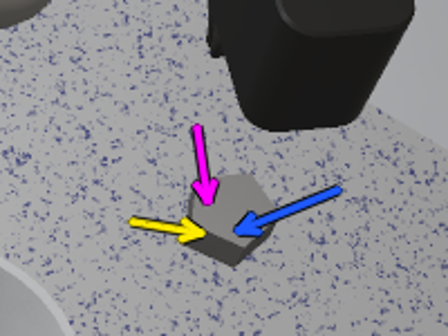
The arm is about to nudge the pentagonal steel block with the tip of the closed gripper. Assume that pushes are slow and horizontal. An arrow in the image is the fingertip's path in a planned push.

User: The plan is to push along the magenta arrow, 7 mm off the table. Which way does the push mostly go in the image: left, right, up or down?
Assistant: down

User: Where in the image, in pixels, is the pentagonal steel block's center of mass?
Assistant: (227, 218)

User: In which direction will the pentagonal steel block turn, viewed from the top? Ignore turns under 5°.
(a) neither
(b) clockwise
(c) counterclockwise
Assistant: c
